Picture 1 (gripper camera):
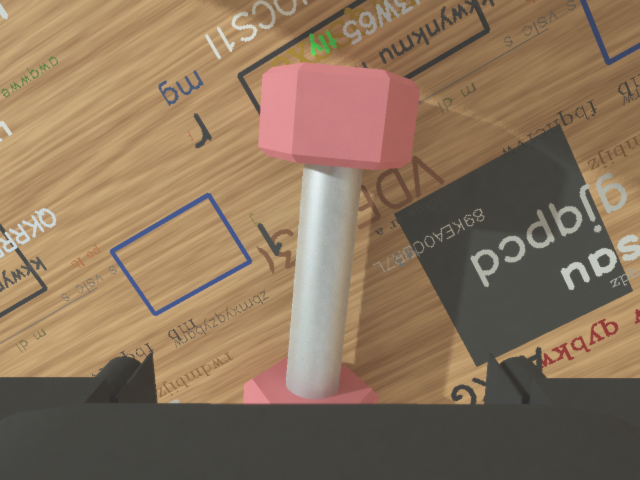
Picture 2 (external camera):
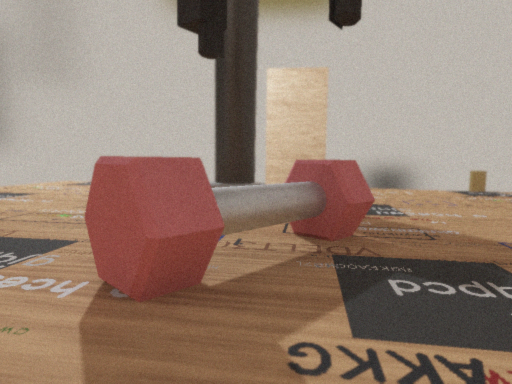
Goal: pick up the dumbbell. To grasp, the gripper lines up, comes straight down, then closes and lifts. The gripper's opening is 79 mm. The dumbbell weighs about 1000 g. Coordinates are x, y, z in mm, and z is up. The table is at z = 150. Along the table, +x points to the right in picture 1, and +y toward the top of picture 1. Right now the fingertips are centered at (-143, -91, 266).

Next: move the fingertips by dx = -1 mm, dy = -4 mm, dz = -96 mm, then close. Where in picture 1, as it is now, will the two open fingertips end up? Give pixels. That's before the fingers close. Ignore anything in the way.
(230, 274) and (410, 273)

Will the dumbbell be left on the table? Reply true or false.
false
